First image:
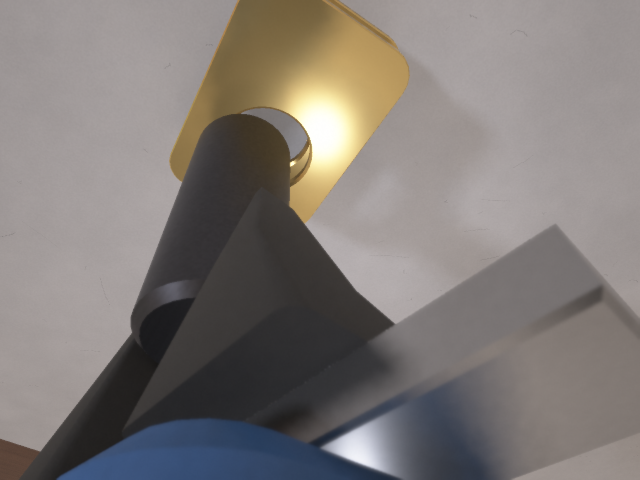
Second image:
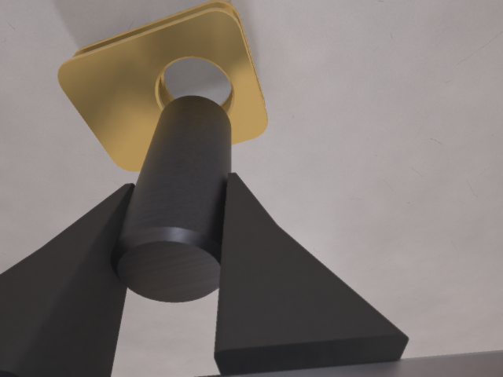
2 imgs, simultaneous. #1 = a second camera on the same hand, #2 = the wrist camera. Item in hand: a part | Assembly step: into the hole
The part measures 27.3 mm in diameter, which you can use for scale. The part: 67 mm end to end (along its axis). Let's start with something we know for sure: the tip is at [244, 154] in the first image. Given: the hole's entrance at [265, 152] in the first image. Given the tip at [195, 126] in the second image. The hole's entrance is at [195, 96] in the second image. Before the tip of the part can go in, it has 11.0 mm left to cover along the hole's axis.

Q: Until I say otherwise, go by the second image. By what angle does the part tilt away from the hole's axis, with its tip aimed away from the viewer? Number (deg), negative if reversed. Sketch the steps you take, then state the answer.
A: If it were straight, the part would be seen about 30° from end-on
It's seen about 30° from end-on
Its tail end leans 30 - 30 = 0°
So: 0
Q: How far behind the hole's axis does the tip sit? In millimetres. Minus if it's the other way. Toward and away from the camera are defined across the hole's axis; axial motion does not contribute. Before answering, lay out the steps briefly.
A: The second image: tip at [195, 126], hole at [195, 96]
The first image: tip at [244, 154], hole at [265, 152]
Let g be the gap along the axis, d the offset away from the second image's camera, and s the offset to the right in the second image
s ≈ 2.3 mm
In the second image it looks 11.0 mm out along the axis: 0.43 g + 0.9 d - 0.02 s = 11.0
In the first image it looks 1.5 mm out along the axis: 0.48 g - 0.71 d + 0.52 s = 1.5
Solving: g = 11.0 mm, d = 7.0 mm
So: 7.0
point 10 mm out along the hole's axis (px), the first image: [263, 168]
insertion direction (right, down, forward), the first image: [-0.05, -0.64, 0.77]
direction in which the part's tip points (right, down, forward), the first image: [-0.05, -0.64, 0.77]
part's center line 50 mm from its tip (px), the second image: [180, 219]
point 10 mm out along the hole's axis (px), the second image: [193, 107]
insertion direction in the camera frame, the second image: [-0.05, -0.64, 0.77]
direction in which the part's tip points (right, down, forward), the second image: [-0.05, -0.64, 0.77]
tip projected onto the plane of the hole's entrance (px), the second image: [198, 113]
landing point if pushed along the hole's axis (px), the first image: [247, 137]
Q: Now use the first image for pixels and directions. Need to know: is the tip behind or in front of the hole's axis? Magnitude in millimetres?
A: in front, 4.0 mm
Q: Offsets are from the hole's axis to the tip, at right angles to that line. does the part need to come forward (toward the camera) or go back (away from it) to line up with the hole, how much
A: back, 4.0 mm
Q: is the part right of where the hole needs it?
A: no
